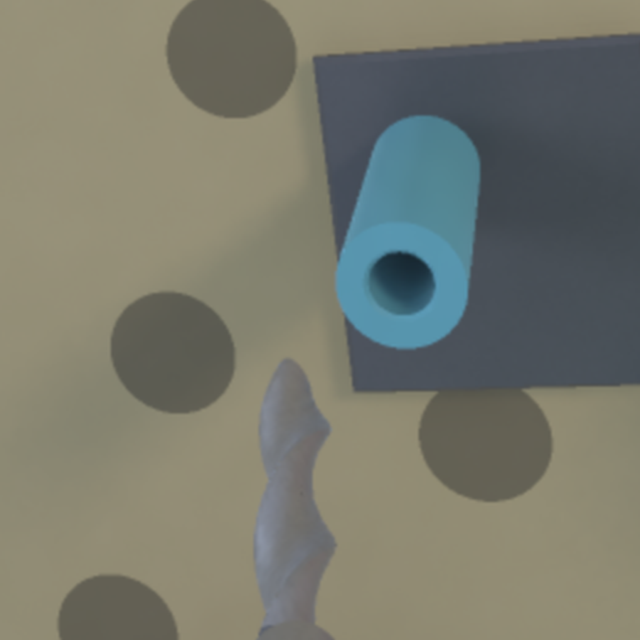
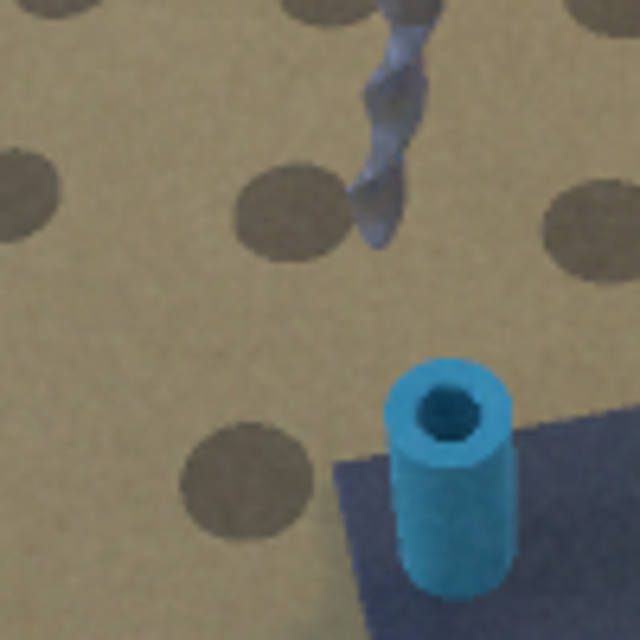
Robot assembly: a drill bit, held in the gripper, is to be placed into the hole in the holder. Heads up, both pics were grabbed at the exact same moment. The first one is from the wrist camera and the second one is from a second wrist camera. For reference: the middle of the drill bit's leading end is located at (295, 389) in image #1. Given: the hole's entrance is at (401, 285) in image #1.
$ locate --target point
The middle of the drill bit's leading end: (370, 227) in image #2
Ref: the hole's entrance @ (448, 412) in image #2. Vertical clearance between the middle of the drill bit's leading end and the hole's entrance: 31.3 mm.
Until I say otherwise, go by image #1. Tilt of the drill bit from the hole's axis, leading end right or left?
left
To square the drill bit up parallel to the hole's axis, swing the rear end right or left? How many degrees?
left, 9°
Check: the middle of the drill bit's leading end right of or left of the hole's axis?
left
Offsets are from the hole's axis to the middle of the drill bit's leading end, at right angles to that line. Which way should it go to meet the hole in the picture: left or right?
Right
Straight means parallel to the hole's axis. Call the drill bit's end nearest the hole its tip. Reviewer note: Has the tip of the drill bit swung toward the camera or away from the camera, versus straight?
The tip has swung 2° away from the camera.
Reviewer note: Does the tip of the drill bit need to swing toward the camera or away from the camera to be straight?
The tip needs to swing 2° toward the camera.
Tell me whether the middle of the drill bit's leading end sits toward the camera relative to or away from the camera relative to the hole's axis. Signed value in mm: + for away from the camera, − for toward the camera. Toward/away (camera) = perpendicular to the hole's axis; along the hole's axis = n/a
-3
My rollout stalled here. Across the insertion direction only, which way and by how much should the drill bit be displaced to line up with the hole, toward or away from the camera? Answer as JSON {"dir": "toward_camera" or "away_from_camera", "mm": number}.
{"dir": "away_from_camera", "mm": 3}
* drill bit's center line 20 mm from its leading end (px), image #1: (295, 529)
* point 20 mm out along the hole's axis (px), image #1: (381, 379)
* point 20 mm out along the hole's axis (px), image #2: (442, 318)
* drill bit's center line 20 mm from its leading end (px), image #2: (392, 103)
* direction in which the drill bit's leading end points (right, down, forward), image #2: [0.01, 0.57, 0.82]
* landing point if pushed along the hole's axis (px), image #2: (387, 382)
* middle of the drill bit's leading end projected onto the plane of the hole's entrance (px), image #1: (342, 241)
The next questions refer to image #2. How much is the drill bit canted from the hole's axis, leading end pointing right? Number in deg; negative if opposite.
-9
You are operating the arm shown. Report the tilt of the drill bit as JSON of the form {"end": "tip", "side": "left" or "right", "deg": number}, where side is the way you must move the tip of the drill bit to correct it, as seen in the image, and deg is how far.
{"end": "tip", "side": "right", "deg": 9}
